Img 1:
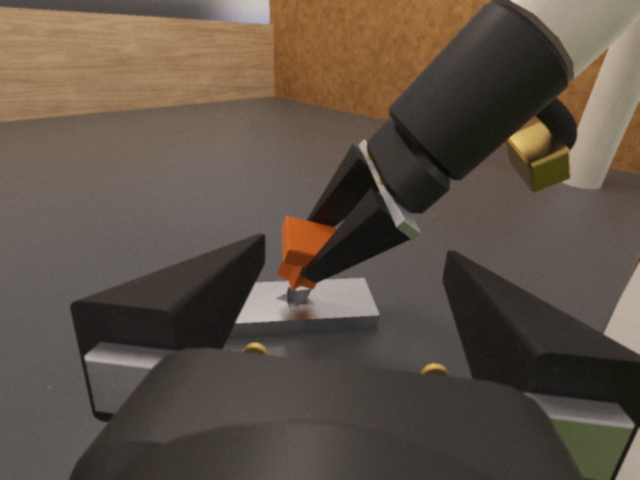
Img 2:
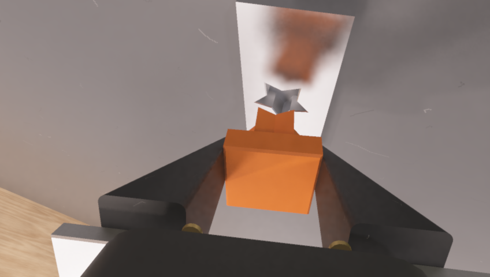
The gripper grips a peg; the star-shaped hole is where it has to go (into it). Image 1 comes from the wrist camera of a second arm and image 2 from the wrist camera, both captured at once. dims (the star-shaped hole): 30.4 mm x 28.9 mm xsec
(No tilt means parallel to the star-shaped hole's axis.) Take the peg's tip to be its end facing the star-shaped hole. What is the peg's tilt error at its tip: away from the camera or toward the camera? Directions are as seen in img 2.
The tip is off by 17.7° away from the camera.

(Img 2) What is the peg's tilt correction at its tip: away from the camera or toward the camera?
The tip needs 17.7° toward the camera.

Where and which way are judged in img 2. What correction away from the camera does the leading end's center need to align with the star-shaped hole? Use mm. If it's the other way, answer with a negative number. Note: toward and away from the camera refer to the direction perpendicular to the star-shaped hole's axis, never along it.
0

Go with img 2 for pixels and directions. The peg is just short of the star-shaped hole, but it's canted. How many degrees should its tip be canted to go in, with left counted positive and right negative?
-6.3°

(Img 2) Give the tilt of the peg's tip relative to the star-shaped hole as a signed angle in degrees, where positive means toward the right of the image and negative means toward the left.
-6.3°
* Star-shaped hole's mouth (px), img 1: (296, 297)
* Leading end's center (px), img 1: (296, 278)
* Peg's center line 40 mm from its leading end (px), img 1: (314, 238)
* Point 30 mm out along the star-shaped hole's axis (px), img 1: (296, 264)
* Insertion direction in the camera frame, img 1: [-0.04, 0.88, 0.48]
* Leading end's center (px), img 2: (274, 126)
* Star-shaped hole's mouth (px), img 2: (281, 101)
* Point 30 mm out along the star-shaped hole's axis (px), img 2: (269, 145)
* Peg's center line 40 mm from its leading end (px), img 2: (269, 183)
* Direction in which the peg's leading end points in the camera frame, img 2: [0.13, -0.66, 0.74]
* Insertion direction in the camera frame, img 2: [0.27, -0.82, 0.50]
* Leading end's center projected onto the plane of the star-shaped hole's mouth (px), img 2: (281, 101)
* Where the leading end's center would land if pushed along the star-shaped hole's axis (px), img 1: (296, 297)

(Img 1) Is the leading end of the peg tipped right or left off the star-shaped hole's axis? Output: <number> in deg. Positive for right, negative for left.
-17.3

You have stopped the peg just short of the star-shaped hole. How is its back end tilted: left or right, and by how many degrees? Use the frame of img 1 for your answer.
Right, 17.3°

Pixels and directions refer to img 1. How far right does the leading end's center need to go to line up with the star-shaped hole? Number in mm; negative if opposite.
0

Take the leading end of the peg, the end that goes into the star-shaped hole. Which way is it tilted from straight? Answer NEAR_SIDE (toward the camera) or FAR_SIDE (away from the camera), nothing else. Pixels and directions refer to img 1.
FAR_SIDE

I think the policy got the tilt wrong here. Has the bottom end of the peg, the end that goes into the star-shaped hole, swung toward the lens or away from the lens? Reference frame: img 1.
away
